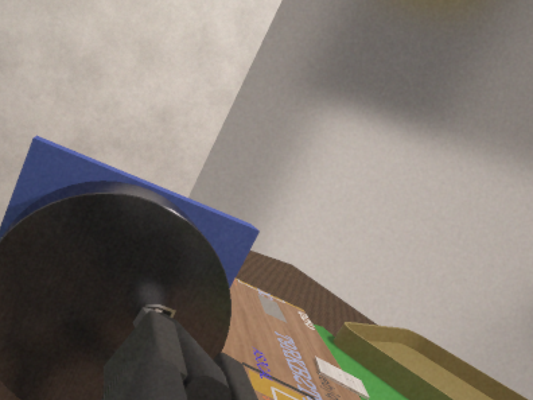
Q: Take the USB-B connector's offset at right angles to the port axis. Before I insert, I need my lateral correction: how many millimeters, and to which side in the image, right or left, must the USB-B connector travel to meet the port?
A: 3 mm, right
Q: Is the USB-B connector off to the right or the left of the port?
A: It's off to the left.
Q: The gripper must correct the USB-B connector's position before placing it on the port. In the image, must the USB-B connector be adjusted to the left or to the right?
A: To the right
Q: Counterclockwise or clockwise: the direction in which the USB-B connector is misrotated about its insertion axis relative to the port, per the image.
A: clockwise
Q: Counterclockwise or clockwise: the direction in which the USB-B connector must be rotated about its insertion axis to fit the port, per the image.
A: counterclockwise
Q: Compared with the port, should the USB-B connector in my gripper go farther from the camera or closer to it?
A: It should go farther from the camera.
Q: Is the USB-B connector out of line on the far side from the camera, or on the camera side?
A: On the camera side, 2 mm.
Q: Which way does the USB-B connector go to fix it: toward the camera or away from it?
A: Away from the camera, 2 mm.
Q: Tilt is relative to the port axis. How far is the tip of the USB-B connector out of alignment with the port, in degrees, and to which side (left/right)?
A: 9 degrees, left
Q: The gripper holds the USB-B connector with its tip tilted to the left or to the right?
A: The tip is tilted to the left.
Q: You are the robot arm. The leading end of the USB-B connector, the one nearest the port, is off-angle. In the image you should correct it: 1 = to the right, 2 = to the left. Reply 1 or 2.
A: 1
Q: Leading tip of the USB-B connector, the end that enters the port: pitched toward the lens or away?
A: Away
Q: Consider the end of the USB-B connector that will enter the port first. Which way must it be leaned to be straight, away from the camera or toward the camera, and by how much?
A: Toward the camera, 6°
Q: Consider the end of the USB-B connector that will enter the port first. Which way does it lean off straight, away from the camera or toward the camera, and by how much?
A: Away from the camera, 6°
